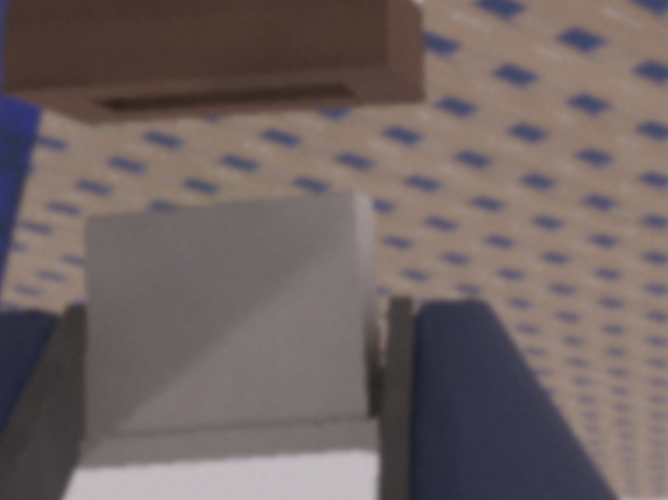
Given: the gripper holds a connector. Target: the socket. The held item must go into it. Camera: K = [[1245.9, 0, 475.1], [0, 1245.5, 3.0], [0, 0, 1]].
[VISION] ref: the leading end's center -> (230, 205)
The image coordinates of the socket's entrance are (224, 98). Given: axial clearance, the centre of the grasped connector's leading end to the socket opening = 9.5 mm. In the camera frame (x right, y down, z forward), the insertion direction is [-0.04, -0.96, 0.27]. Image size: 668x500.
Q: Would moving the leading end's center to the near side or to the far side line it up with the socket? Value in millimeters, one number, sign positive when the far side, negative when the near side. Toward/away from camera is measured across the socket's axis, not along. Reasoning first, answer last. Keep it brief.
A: Leading end at (230, 205), socket at (224, 98)
Gap along the axis ≈ 9.5 mm
Pushed straight in, it lands at (231, 83)
Its miss has a component of 15.1 px to the near side
Scale that way ≈ 2.52 px/mm
Offset = 15.1 / 2.52 = 6.0 mm
So: 6.0
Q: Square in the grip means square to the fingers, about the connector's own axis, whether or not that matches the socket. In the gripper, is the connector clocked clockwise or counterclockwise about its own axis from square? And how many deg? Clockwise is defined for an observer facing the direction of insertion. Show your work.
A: Across its leading end, its midline runs from (100, 218) to (363, 192)
Square in the fingers, that would run from (91, 216) to (367, 194)
So it's rolled about 10° counterclockwise
So: counterclockwise, 10°
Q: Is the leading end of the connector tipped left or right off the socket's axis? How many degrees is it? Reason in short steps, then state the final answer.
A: Leading end at (230, 205)
10 mm back along its center line: (234, 340)
If it were straight, that would be at (228, 340)
The difference has a component of 6.4 px right
At about 13.7 px/mm, that's 6.4 / 13.7 = 0.5 mm
Its back end leans asin(0.5 / 10) = 3° that way, so its leading end points left
So: left, 3°
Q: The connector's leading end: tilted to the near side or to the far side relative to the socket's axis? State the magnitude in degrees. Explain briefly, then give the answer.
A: If it were straight, the connector would be seen about 83° from end-on
It's seen about 85° from end-on
Its back end leans 85 - 83 = 2° to the far side, so its leading end points to the near side
So: near side, 2°
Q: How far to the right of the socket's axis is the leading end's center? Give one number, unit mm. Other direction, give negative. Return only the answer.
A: 0.5
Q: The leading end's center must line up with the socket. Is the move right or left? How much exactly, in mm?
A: left, 0.5 mm
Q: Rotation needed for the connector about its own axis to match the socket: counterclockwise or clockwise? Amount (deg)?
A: clockwise, 1°
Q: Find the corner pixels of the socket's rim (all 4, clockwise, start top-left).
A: (86, 100), (341, 82), (358, 96), (116, 112)
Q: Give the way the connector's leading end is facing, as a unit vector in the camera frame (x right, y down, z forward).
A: [-0.08, -0.97, 0.24]
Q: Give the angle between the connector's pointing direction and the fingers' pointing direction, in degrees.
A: 56°
